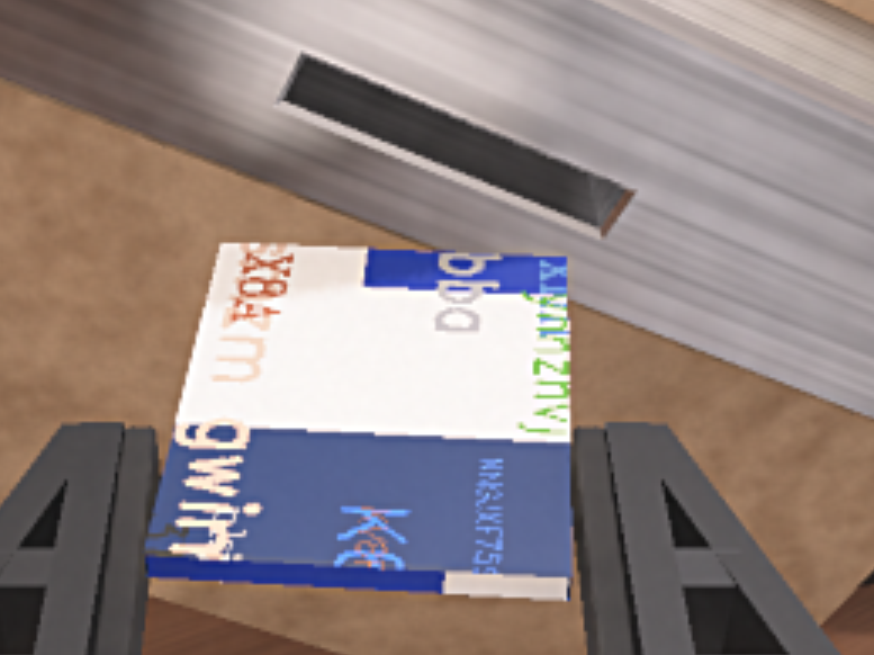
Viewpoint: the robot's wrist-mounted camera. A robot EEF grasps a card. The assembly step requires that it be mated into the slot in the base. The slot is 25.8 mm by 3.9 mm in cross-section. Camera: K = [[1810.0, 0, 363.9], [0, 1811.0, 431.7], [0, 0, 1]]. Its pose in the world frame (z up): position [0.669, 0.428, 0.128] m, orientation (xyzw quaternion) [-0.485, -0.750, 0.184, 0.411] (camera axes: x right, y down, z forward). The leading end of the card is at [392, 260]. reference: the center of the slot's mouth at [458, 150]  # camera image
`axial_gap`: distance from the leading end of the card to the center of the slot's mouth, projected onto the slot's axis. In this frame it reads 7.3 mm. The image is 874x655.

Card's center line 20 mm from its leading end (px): [371, 442]
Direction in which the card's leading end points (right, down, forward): [0.08, -0.63, 0.77]
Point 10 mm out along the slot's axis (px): [467, 232]
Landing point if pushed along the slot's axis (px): [389, 200]

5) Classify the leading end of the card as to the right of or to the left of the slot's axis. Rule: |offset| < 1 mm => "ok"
Left

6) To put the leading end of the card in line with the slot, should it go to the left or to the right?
Right

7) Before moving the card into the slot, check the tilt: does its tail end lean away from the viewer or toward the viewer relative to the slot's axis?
Toward

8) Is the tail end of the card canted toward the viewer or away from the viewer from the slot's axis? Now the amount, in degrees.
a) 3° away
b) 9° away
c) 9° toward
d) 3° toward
d

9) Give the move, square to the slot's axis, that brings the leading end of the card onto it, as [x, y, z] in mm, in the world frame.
[-0.6, 2.4, 6.0]

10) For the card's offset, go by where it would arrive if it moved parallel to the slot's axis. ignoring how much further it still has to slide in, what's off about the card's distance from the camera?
it's too far

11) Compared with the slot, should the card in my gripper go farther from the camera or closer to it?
It should go closer to the camera.

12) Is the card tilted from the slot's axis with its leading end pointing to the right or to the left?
Right

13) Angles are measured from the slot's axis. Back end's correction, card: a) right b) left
a

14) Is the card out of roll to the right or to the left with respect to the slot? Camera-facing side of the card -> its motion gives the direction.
Left

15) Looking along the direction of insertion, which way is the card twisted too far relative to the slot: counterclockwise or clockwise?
counterclockwise

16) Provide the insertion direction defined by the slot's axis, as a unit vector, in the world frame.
[-0.97, -0.23, 0.00]
